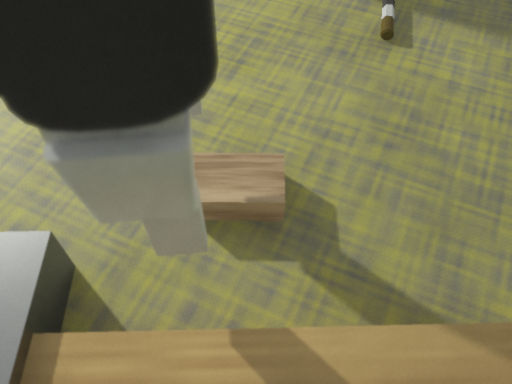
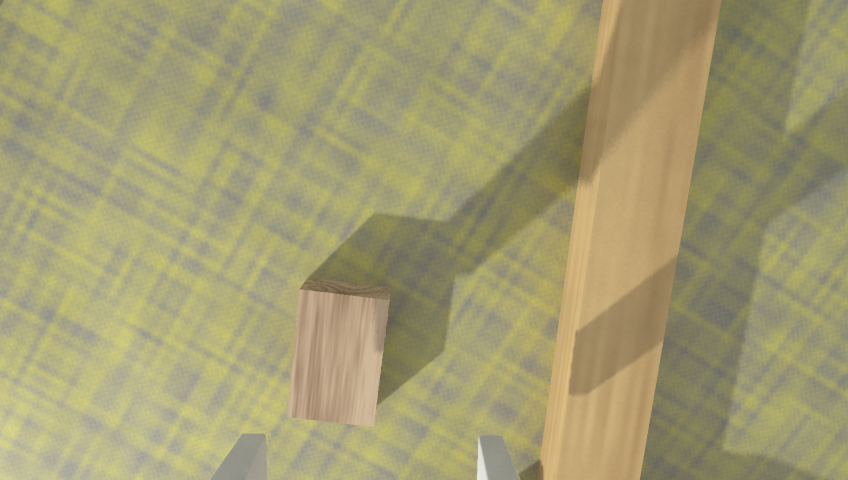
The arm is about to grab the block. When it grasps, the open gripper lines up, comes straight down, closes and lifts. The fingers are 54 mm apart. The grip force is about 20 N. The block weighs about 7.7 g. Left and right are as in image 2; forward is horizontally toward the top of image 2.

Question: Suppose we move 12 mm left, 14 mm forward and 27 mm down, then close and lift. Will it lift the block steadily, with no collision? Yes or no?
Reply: Yes

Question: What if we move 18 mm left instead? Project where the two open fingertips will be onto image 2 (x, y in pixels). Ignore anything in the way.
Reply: [197, 462] and [409, 464]

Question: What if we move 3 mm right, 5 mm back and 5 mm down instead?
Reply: [285, 470] and [488, 471]

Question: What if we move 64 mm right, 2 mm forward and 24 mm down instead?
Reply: [502, 411] and [683, 413]

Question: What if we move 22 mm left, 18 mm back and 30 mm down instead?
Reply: [220, 463] and [395, 464]
